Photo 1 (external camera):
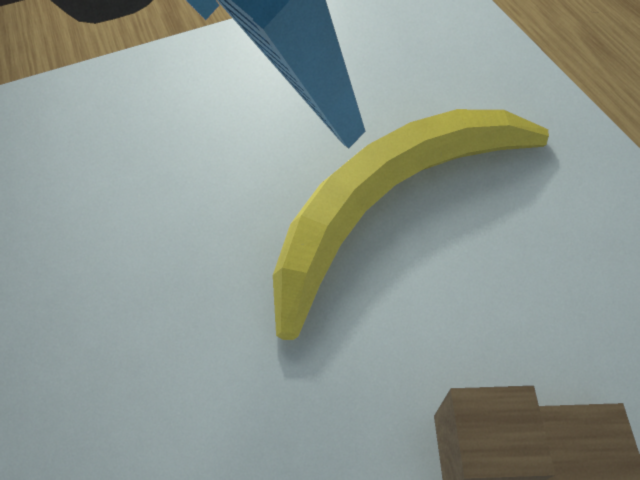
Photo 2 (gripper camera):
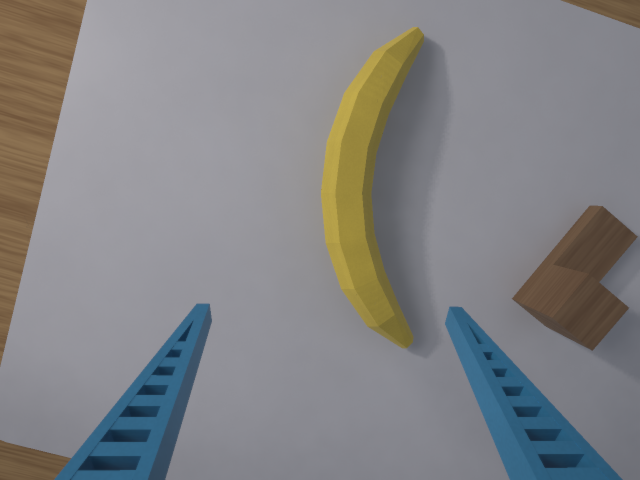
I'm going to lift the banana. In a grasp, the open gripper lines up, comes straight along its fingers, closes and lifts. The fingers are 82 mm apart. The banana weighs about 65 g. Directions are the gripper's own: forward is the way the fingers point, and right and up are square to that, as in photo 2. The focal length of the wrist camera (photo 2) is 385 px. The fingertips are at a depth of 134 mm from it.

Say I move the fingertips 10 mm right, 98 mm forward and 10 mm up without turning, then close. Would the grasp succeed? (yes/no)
yes
